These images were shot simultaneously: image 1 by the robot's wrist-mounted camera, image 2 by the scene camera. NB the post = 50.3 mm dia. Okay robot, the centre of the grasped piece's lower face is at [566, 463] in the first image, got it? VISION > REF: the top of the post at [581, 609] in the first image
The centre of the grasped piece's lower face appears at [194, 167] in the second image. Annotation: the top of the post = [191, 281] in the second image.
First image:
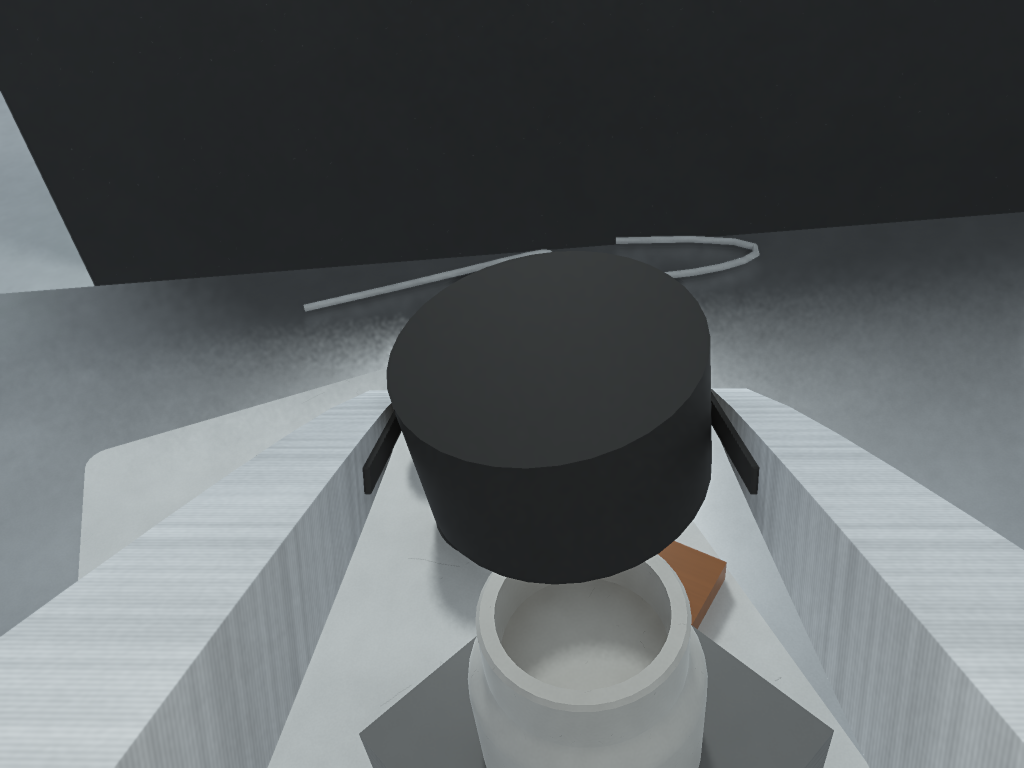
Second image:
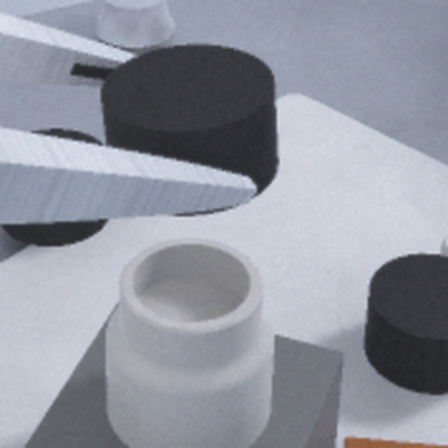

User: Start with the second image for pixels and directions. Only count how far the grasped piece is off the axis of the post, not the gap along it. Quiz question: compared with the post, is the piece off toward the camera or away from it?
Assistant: Away from it
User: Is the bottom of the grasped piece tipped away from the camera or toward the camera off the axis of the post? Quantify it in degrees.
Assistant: toward, 2°
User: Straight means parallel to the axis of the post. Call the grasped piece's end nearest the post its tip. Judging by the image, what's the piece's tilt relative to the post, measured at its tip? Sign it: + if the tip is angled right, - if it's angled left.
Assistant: 5°
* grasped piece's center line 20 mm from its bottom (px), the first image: [552, 391]
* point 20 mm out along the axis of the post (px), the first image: [578, 554]
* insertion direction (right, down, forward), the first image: [0.09, 0.77, 0.63]
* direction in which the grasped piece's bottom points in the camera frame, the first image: [0.17, 0.72, 0.67]
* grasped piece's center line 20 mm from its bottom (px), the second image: [190, 115]
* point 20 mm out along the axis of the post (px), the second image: [192, 235]
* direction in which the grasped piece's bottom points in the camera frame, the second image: [0.06, 0.90, 0.43]
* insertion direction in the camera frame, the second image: [-0.03, 0.88, 0.47]
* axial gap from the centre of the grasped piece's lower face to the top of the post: 47.4 mm
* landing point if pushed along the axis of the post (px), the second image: [191, 279]
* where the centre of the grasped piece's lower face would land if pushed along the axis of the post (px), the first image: [577, 607]
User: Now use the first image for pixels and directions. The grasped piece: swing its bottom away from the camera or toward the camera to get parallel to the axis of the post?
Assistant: toward
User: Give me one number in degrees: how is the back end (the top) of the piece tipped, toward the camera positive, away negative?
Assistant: +3°
